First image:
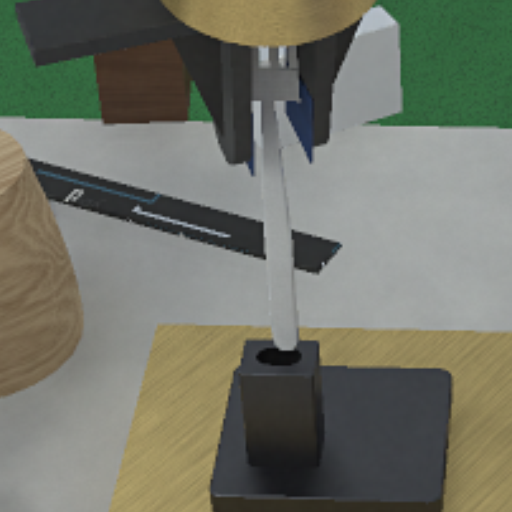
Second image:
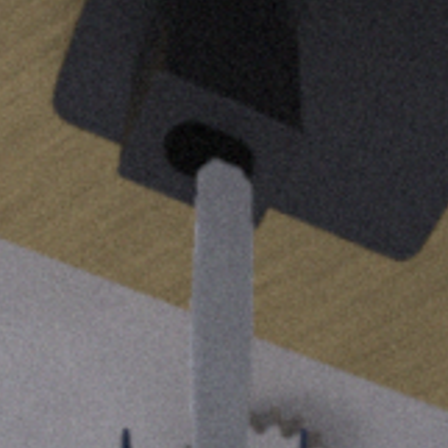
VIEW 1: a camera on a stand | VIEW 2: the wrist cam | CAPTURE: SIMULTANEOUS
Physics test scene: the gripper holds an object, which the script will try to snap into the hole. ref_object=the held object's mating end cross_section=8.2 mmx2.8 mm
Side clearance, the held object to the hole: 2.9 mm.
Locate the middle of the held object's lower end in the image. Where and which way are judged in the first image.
[286, 348]

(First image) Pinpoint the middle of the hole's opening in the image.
[279, 356]

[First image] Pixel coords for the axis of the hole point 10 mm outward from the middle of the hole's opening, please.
[276, 331]

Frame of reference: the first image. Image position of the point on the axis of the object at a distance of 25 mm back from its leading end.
[281, 283]

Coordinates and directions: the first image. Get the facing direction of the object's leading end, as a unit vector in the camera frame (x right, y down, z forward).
[0.02, 0.78, 0.63]

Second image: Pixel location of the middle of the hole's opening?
[209, 156]

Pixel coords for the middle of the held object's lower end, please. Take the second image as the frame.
[225, 169]

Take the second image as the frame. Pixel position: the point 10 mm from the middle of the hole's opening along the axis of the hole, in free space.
[207, 189]

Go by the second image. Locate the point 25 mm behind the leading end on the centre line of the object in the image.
[223, 259]

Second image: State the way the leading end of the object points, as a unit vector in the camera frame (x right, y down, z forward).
[0.00, -0.70, 0.72]

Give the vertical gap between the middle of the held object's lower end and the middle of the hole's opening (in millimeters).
2.9

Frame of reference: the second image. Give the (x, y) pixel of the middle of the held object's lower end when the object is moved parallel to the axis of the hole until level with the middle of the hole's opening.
[225, 159]

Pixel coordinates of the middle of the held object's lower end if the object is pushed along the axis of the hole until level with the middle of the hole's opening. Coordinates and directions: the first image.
[287, 355]

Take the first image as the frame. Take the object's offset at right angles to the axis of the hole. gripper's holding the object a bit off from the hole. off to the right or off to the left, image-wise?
to the right

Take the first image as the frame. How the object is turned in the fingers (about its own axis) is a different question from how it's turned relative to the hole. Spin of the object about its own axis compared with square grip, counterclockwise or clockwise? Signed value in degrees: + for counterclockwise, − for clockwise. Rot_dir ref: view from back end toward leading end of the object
-25
